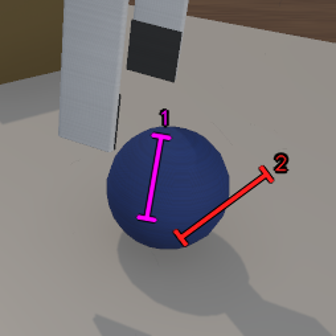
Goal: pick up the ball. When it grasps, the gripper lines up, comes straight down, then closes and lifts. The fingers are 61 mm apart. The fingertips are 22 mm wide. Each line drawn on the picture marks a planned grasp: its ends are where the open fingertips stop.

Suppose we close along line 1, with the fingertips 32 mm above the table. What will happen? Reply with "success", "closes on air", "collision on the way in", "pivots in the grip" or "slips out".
success
